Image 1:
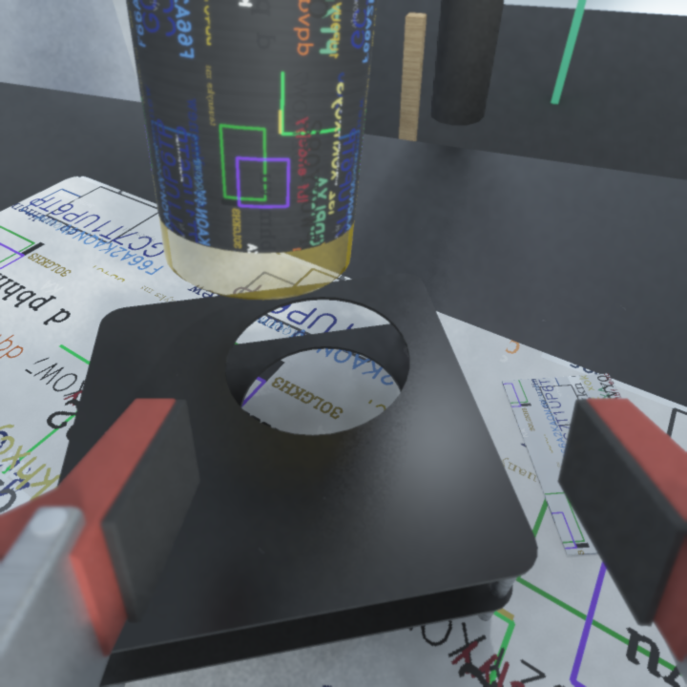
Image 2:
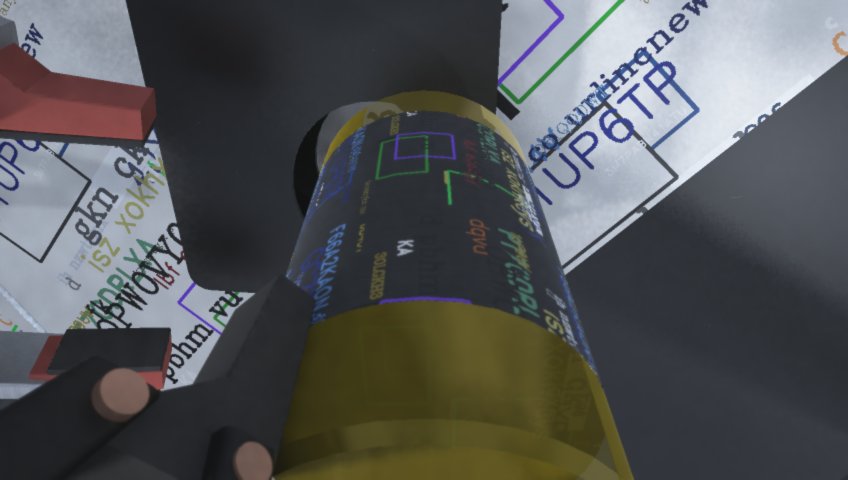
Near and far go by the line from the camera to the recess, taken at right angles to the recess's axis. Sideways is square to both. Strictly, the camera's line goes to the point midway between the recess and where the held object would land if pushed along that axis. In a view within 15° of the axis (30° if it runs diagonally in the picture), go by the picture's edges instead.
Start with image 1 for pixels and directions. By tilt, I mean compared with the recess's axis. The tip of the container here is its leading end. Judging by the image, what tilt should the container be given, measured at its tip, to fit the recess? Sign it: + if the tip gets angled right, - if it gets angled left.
8°
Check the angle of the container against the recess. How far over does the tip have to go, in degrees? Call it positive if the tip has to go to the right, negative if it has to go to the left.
+8°
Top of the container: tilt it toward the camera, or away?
Toward
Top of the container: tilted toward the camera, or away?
Away
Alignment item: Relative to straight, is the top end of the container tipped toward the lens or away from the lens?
The top end is tipped 7° away from the lens.
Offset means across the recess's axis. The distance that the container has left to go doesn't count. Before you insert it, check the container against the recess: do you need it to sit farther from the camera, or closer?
Closer
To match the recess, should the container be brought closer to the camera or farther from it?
Closer
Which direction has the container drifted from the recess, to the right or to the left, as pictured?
It has drifted to the left.
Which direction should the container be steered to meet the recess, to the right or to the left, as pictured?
It should be steered to the right.
